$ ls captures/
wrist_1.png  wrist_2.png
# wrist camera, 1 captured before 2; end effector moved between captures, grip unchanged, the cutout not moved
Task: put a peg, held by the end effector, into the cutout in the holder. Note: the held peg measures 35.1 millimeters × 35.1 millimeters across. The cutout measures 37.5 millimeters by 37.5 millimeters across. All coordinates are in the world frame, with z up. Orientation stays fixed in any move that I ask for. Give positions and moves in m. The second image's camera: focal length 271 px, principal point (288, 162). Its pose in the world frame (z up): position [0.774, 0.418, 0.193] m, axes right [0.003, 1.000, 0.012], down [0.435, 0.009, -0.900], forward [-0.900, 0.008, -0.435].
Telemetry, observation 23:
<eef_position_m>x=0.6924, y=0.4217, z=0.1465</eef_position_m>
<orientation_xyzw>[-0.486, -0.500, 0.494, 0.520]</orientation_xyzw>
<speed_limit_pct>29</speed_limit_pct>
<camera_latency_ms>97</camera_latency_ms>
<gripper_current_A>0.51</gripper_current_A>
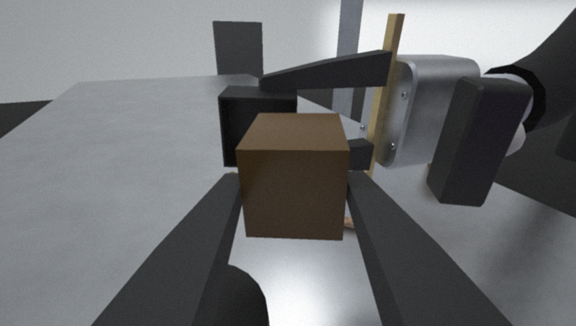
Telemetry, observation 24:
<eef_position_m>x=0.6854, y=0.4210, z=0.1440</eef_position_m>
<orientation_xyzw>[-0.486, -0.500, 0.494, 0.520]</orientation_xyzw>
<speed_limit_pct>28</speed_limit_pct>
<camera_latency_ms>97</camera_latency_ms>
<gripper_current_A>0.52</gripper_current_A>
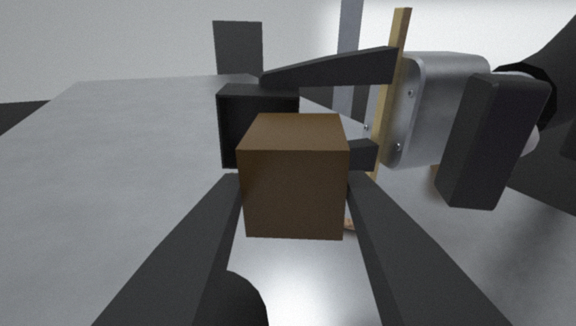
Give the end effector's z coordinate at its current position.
0.1440

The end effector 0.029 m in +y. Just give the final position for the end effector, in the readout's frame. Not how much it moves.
x=0.6854, y=0.4500, z=0.1440

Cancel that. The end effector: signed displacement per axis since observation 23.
x=-0.0070, y=-0.0007, z=-0.0025
